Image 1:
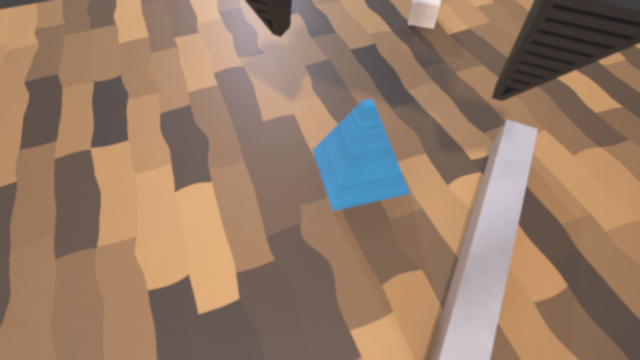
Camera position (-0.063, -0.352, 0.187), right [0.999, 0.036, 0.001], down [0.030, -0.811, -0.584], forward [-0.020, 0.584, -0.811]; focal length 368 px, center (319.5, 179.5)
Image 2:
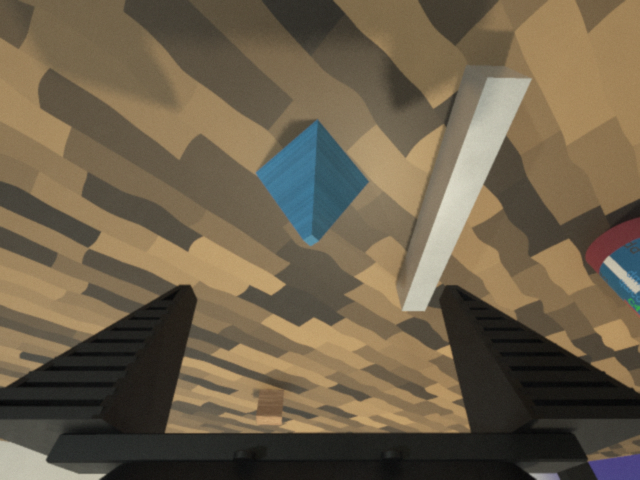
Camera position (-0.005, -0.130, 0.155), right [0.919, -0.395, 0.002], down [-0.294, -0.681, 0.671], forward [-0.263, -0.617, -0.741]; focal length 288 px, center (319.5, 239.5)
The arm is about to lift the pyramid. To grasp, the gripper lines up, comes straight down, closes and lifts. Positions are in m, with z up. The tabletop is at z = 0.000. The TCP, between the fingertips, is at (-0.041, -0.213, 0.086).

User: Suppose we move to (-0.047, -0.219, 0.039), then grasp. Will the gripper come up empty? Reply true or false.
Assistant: true

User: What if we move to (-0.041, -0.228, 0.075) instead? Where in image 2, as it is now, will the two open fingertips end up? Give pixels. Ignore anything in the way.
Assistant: (223, 293) and (438, 293)

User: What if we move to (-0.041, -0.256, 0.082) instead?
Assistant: (254, 337) and (451, 337)
